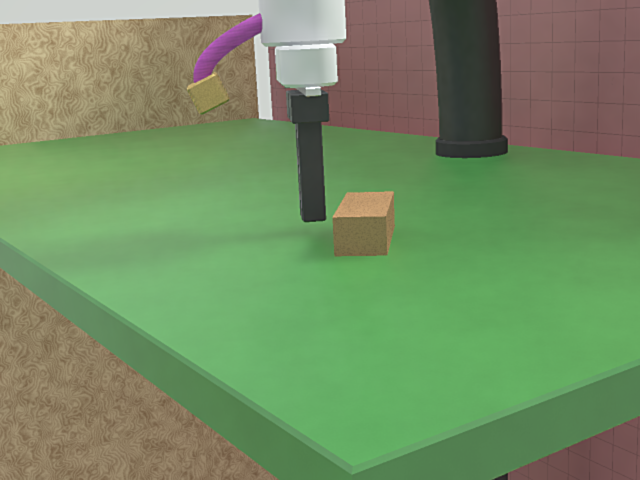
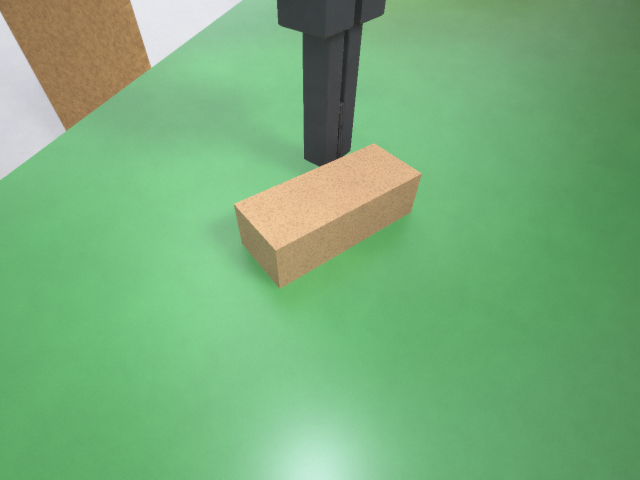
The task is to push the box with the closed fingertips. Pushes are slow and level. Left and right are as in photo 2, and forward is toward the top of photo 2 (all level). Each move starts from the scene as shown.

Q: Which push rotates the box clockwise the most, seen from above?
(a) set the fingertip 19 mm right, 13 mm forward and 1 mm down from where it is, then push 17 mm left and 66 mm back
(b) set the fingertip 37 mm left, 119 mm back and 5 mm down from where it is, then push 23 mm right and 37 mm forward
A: (a)

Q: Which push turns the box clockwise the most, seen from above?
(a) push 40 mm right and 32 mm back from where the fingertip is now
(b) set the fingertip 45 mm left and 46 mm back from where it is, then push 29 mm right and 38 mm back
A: (a)

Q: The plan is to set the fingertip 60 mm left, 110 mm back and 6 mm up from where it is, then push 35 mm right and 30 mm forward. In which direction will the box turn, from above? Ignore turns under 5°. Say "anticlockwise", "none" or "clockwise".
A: none
